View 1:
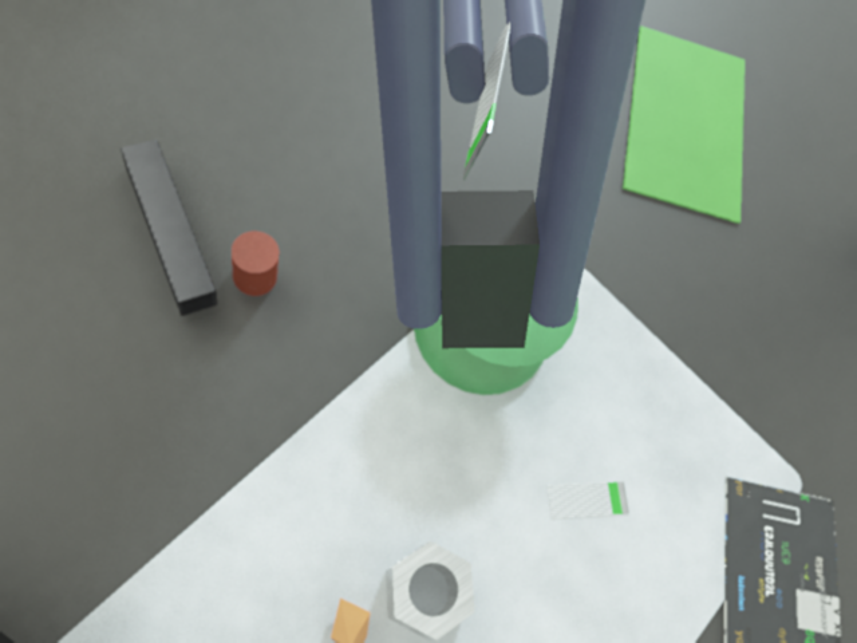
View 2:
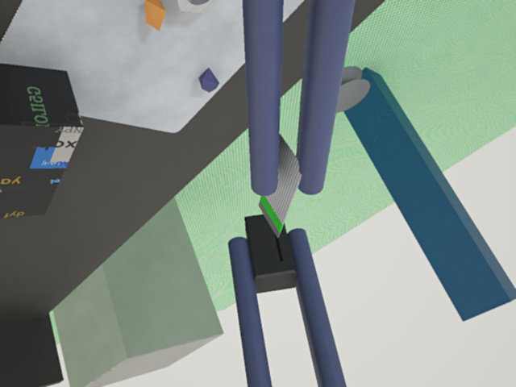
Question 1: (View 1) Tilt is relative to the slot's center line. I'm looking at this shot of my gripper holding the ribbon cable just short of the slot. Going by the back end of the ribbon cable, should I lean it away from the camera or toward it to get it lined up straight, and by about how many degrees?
Away from the camera, 3°
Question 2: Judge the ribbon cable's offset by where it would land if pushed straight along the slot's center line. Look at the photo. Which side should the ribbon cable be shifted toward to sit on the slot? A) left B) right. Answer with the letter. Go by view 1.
B
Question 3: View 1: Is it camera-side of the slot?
Yes.
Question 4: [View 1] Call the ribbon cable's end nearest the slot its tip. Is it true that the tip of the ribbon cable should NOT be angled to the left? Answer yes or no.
yes
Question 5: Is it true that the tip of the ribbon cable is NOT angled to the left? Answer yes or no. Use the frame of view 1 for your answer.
no
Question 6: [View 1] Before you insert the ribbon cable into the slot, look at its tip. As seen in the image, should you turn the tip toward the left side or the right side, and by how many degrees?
The right side, 11 degrees
